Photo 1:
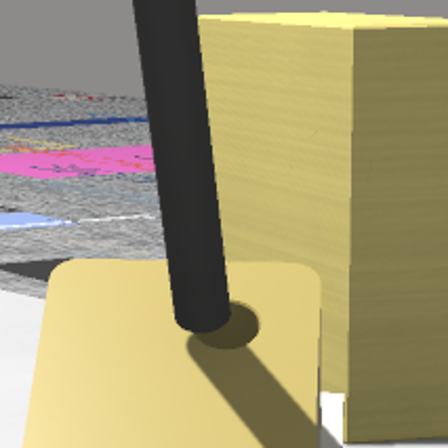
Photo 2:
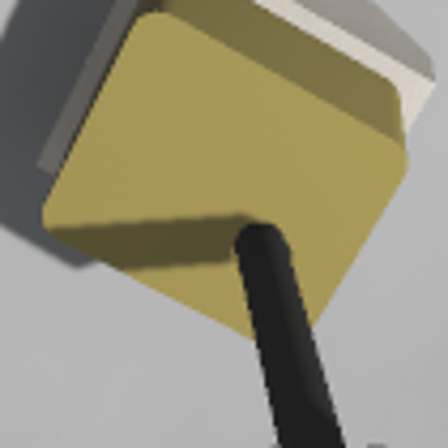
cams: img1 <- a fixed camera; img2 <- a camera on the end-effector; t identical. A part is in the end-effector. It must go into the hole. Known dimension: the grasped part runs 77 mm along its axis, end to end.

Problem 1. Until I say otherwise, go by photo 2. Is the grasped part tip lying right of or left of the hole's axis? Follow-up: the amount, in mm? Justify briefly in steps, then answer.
Tip at (259, 244), hole at (261, 258)
Gap along the axis ≈ 2.8 mm
Pushed straight in, it lands at (260, 236)
Its miss has a component of 2.7 px left
Scale that way ≈ 7.17 px/mm
Offset = 2.7 / 7.17 = 0.4 mm
So: 0.4 mm left
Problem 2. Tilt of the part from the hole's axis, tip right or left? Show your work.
Tip at (259, 244)
50 mm back along its center line: (302, 410)
If it were straight, that would be at (244, 412)
The difference has a component of 57.7 px right
At about 8.86 px/mm, that's 57.7 / 8.86 = 6.5 mm
Its back end leans asin(6.5 / 50) = 7° that way, so its tip points left
So: left
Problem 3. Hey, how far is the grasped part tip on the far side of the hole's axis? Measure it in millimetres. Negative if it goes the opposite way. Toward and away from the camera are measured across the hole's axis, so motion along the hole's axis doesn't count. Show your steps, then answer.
Photo 2: tip at (259, 244), hole at (261, 258)
Photo 1: tip at (203, 317), hole at (226, 324)
Let g be the gap along the axis, d the offset away from photo 2's camera, and s the offset to the right in photo 2
s ≈ -0.4 mm
In photo 2 it looks -1.9 mm out along the axis: 0.38 g + 0.93 d = -1.9
In photo 1 it looks 0.9 mm out along the axis: 0.69 g + 0.23 d + 0.69 s = 0.9
Solving: g = 2.8 mm, d = -3.2 mm
So: -3.2
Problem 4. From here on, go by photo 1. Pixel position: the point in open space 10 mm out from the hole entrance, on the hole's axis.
(224, 269)
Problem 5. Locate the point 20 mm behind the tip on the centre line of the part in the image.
(187, 190)
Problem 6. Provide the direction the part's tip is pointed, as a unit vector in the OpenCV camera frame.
[0.20, 0.79, 0.57]
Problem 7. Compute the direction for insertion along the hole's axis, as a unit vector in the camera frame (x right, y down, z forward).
[0.16, 0.72, 0.67]
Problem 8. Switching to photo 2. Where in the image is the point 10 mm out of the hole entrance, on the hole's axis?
(258, 287)
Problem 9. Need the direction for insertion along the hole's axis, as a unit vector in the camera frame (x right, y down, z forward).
[0.00, -0.52, 0.85]
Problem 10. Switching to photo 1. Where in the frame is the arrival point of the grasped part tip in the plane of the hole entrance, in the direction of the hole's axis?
(203, 332)
